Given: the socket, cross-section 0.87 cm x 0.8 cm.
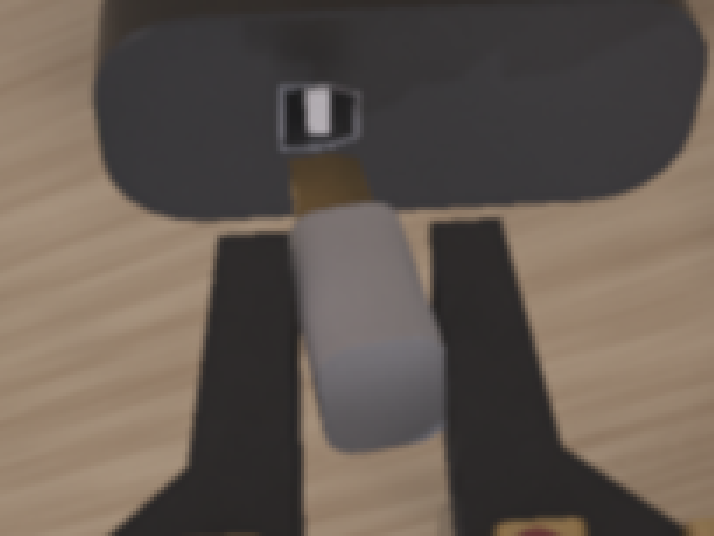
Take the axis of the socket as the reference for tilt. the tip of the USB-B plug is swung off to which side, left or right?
left
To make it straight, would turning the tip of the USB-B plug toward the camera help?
Yes
